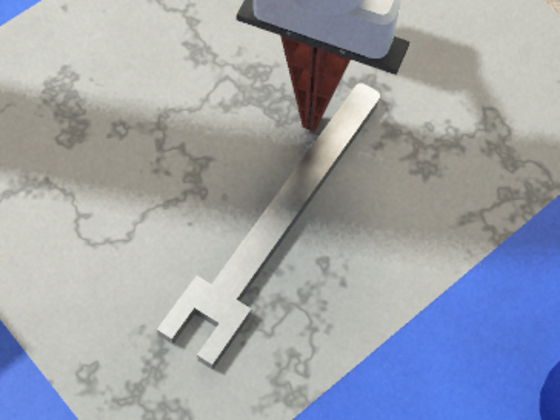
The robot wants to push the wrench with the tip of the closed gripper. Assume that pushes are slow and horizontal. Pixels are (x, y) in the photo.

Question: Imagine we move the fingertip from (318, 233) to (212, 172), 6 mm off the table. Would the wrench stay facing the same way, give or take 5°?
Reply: No.
